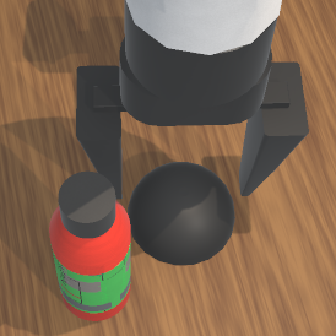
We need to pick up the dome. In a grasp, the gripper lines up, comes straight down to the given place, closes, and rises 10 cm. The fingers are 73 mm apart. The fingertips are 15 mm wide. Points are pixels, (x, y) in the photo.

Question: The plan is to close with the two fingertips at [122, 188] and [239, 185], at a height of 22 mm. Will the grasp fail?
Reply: Yes.
